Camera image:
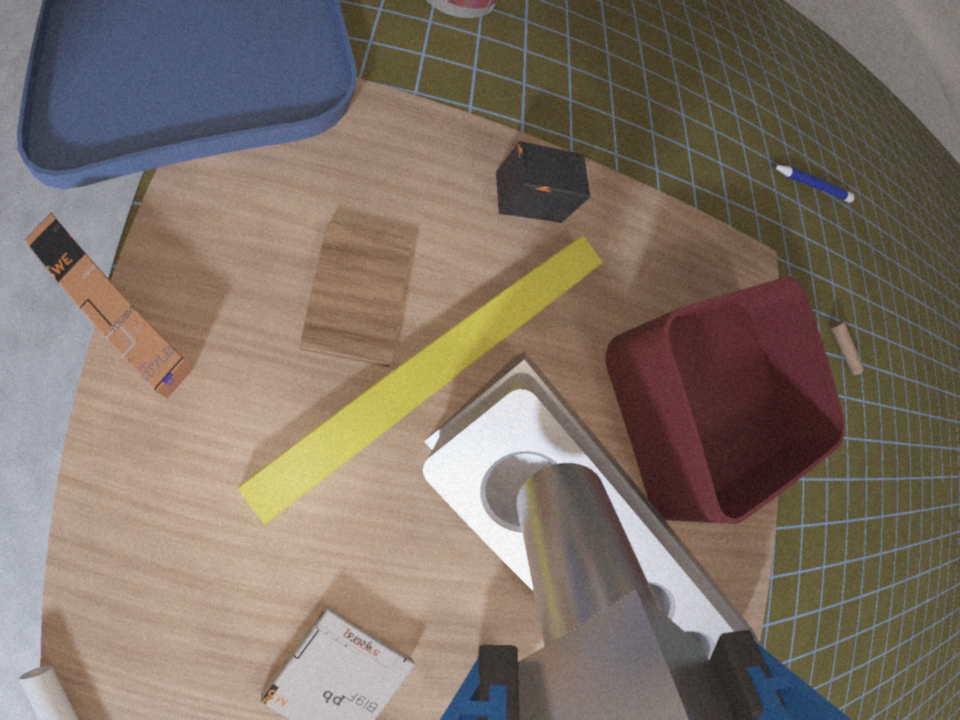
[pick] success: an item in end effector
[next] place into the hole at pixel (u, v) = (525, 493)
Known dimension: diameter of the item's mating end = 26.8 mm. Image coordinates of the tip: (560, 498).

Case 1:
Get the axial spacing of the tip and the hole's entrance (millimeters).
26.4 mm

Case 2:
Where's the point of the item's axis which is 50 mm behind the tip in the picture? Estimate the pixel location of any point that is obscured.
(600, 621)

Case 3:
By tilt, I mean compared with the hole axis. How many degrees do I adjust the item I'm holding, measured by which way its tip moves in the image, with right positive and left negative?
7.1°

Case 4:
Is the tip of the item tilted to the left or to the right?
The tip is tilted to the left.

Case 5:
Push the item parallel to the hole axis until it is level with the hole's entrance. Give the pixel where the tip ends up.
(556, 466)

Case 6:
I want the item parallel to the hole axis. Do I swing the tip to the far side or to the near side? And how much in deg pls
Far side, 11.1°

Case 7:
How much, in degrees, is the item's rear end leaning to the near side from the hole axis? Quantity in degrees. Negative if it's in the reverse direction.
-11.1

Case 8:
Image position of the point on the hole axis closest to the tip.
(524, 528)

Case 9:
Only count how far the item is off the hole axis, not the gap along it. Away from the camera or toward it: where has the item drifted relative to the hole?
Toward it

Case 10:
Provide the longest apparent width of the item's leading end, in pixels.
80 px

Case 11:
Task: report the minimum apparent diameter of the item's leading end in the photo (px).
63 px
